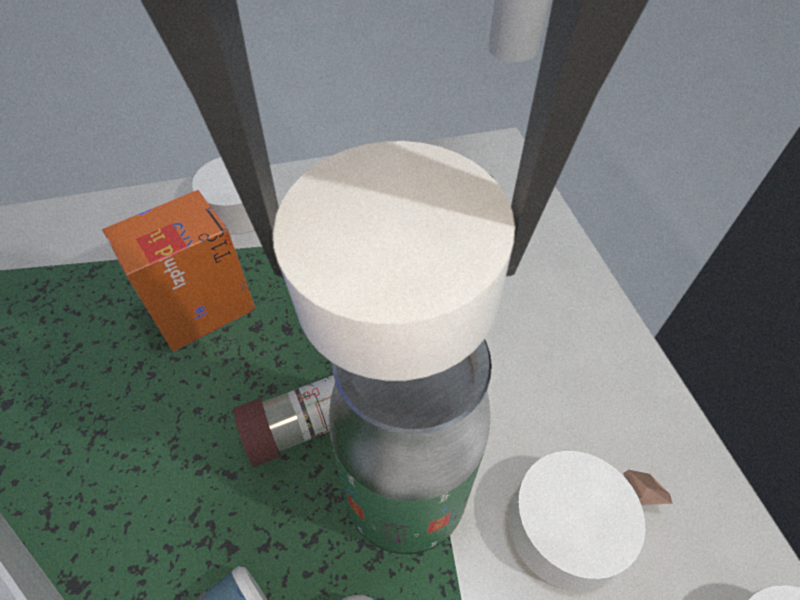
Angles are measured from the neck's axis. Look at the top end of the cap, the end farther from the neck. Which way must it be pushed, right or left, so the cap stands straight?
Right
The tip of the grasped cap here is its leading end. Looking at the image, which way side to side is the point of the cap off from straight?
Right
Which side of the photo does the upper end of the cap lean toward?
The left.
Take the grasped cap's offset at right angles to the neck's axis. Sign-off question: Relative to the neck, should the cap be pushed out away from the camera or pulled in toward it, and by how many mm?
In toward the camera, 1 mm
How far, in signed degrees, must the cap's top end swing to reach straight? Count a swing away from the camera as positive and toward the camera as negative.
+4°
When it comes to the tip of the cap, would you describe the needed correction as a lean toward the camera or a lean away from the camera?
Toward
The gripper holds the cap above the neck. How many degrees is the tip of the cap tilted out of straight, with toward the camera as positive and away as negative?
-4°
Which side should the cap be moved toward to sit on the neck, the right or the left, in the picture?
right
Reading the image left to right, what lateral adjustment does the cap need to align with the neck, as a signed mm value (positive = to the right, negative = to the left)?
+5 mm
